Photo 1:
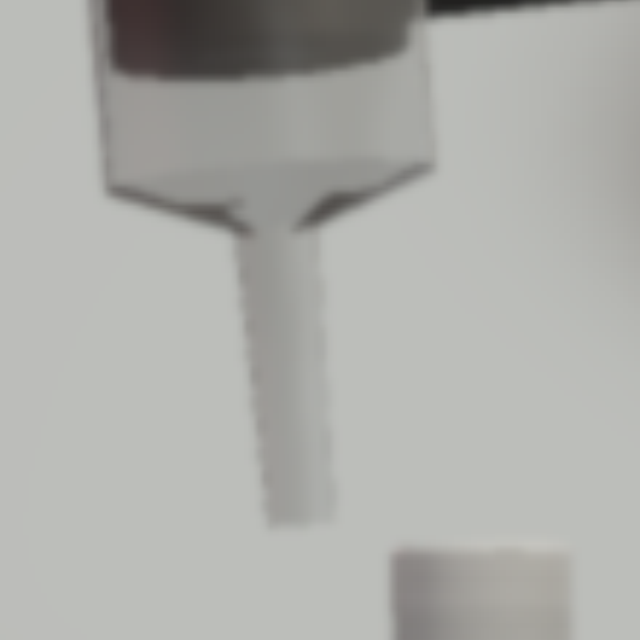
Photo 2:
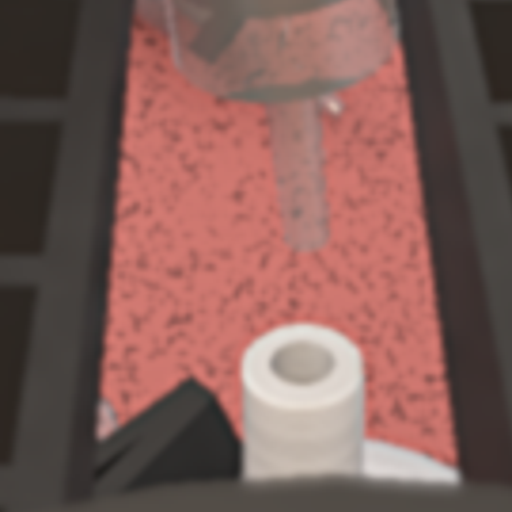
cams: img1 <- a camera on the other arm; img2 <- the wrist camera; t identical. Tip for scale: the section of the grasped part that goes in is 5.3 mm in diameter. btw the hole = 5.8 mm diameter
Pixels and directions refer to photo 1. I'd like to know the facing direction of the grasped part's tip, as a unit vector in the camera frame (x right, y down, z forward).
[0.08, 1.00, 0.02]
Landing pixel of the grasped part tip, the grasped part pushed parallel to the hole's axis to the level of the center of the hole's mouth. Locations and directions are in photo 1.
(302, 553)
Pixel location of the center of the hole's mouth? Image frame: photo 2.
(302, 362)
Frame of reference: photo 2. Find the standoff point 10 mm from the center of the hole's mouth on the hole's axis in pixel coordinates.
(300, 269)
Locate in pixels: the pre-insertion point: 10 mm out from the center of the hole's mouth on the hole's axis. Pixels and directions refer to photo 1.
(479, 376)
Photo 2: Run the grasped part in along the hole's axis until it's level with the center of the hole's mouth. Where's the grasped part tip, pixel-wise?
(307, 253)
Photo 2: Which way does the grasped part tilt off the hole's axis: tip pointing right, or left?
Right
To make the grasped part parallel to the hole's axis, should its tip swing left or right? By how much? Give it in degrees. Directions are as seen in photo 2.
Left, 5°
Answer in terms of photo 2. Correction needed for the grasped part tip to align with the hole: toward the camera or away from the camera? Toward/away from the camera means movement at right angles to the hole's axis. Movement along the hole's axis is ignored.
Toward
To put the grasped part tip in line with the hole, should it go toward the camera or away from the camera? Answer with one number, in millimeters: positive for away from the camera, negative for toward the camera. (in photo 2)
-15
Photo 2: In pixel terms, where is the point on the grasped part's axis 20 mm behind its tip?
(287, 54)
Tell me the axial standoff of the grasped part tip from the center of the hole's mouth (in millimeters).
2 mm
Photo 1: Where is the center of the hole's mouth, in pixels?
(481, 545)
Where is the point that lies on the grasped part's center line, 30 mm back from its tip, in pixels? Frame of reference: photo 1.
(260, 43)
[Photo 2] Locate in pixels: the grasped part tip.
(307, 238)
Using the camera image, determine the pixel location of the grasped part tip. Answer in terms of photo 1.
(301, 525)
